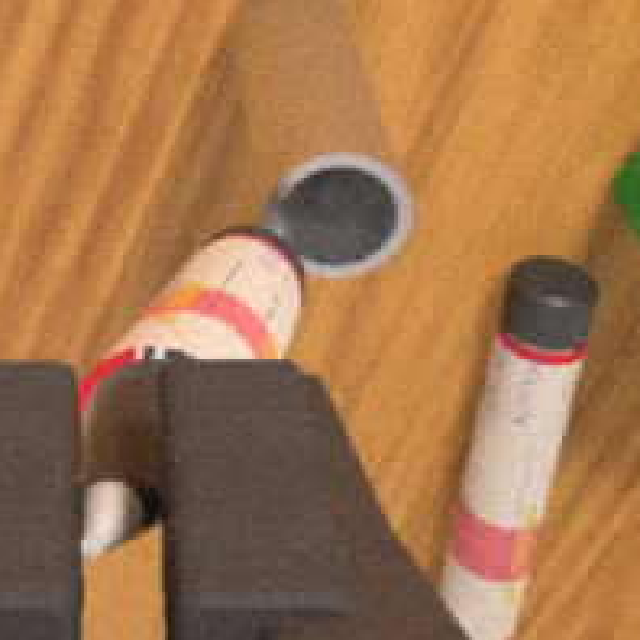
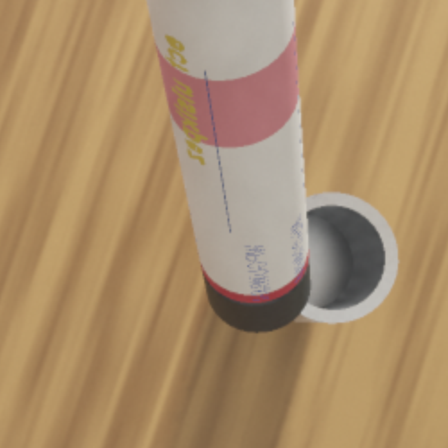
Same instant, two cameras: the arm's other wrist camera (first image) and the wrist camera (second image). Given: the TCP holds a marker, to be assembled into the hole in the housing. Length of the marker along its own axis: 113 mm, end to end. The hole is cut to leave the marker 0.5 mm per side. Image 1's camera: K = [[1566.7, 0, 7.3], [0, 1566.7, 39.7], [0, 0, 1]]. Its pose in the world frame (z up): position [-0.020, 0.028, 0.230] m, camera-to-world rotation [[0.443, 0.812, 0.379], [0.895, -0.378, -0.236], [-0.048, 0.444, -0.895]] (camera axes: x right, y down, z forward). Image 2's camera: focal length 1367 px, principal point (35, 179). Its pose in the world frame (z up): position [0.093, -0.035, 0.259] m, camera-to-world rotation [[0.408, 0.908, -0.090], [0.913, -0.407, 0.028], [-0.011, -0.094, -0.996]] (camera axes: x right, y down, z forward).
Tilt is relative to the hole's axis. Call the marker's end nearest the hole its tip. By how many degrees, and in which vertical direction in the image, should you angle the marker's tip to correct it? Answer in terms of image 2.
25° up

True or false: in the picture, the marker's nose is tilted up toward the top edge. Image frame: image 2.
False

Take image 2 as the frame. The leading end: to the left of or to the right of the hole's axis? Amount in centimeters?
1.30 cm left

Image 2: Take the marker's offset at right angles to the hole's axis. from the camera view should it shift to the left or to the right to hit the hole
to the right

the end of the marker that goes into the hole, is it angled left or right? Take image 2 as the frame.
right

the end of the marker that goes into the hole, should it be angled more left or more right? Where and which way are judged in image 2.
left

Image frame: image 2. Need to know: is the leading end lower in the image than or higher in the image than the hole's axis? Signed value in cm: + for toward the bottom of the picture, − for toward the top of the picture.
0.50

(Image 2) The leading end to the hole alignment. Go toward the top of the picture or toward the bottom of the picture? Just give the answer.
up

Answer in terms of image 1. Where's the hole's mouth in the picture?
(338, 217)

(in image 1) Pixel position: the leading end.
(248, 280)

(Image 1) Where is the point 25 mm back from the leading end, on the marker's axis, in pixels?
(229, 313)

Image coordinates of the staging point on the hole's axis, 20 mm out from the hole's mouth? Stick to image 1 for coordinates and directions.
(359, 301)

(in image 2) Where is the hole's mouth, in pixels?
(332, 257)

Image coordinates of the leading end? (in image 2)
(258, 288)

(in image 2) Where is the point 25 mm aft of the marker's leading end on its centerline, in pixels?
(247, 207)

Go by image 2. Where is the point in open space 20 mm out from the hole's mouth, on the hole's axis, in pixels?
(361, 252)

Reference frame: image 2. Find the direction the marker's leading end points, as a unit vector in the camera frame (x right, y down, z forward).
[0.19, 0.51, 0.84]

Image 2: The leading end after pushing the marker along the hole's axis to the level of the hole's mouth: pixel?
(250, 289)

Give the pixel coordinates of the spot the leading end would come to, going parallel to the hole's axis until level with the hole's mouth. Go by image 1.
(243, 247)
